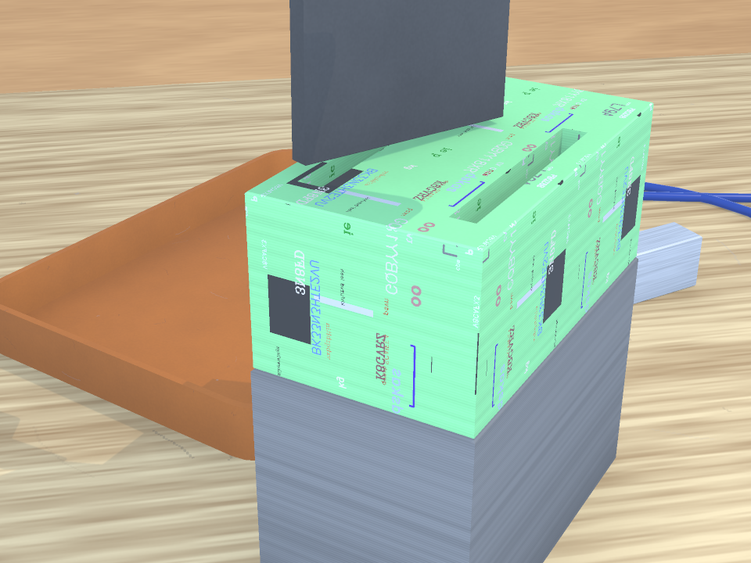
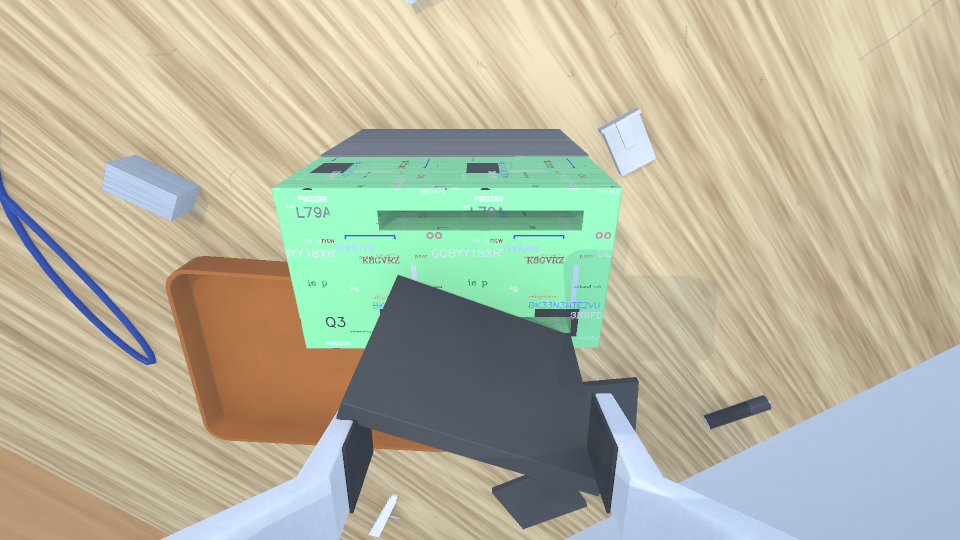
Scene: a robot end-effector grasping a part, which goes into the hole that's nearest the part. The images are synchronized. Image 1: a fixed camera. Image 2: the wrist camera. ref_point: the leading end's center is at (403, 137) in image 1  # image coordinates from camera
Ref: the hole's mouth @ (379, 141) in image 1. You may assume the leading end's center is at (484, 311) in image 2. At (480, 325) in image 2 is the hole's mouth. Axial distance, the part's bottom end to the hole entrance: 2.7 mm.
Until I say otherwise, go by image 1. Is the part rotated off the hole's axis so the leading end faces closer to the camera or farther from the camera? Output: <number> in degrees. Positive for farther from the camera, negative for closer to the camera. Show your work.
If it were straight, the part would be seen about 69° from end-on
It's seen about 72° from end-on
Its back end leans 72 - 69 = 3° farther from the camera, so its leading end points closer to the camera
So: -3
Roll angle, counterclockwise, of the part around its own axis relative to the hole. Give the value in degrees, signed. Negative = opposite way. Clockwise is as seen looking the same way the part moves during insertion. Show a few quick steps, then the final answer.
Across its leading end, its midline runs from (298, 163) to (496, 114)
Matched to the hole, that would run from (335, 174) to (460, 105)
So it's rolled about 21° clockwise
So: -21
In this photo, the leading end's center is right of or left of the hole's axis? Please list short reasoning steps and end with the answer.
Leading end at (403, 137), hole at (379, 141)
Gap along the axis ≈ 2.7 mm
Pushed straight in, it lands at (403, 148)
Its miss has a component of 23.8 px right
Scale that way ≈ 4.17 px/mm
Offset = 23.8 / 4.17 = 5.7 mm
So: Right
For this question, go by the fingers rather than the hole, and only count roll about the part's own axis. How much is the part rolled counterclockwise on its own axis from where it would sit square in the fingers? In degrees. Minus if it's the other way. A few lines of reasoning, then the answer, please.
Across its leading end, its midline runs from (298, 163) to (496, 114)
Square in the fingers, that would run from (335, 174) to (460, 105)
So it's rolled about 21° clockwise
So: -21
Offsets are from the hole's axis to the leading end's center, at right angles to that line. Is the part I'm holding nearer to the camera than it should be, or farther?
It's nearer than it should be.
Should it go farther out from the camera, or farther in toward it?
Farther out from the camera, 4.5 mm.
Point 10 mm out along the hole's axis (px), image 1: (379, 101)
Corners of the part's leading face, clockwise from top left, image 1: (292, 160), (489, 112), (503, 117), (305, 166)
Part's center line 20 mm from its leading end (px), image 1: (405, 54)
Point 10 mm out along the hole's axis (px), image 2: (480, 342)
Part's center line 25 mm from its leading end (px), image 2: (481, 360)
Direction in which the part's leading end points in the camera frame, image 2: [0.04, -0.46, 0.89]
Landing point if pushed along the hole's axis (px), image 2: (483, 307)
